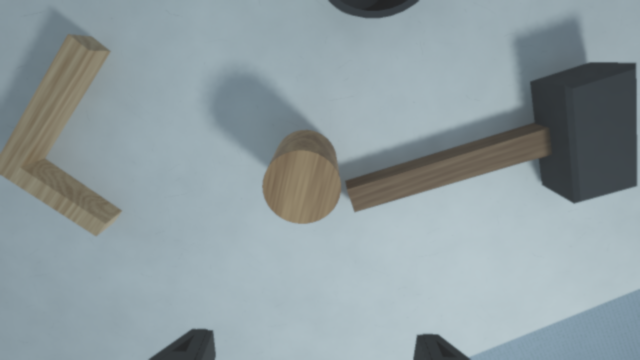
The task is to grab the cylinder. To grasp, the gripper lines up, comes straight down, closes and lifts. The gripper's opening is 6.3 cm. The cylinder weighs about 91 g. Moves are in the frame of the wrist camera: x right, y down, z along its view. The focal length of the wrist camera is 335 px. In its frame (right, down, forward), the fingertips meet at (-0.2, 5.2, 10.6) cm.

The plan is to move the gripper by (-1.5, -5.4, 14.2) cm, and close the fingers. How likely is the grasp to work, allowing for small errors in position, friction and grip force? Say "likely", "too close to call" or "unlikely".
too close to call

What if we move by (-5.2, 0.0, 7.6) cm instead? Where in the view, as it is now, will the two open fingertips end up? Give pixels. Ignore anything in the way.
(163, 274) and (279, 277)

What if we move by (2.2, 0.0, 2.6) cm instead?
(292, 310) and (452, 314)

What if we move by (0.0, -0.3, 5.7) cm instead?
(252, 279) and (381, 282)

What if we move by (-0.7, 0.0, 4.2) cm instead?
(229, 296) and (371, 299)
